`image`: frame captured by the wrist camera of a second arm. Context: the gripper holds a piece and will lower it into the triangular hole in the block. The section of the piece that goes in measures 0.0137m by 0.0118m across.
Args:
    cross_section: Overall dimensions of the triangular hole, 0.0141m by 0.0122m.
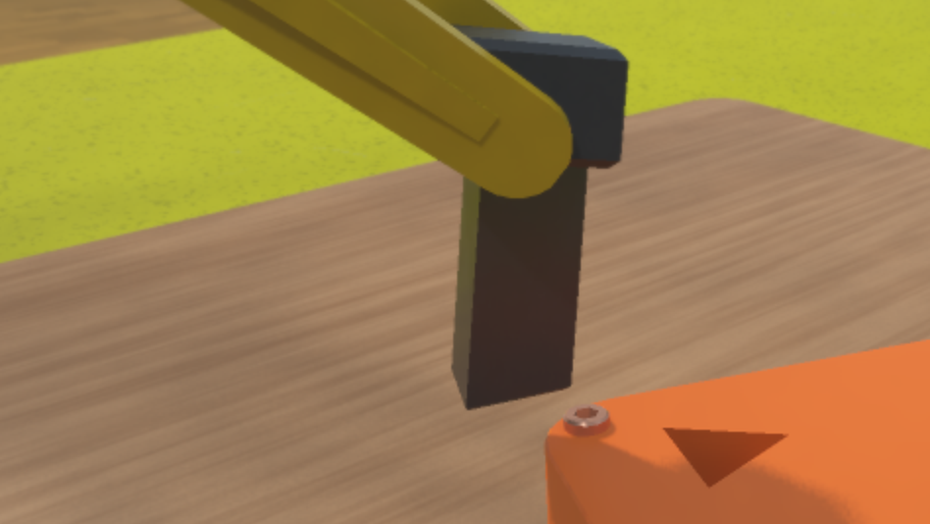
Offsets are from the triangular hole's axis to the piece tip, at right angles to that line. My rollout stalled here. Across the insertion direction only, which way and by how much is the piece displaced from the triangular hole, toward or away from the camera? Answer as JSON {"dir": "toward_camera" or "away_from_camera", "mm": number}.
{"dir": "away_from_camera", "mm": 6.2}
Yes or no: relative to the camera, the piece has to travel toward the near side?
Yes
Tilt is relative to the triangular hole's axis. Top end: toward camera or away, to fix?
toward
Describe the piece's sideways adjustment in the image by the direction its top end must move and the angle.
Left, 6°
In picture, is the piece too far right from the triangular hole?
No
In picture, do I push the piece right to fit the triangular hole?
Yes
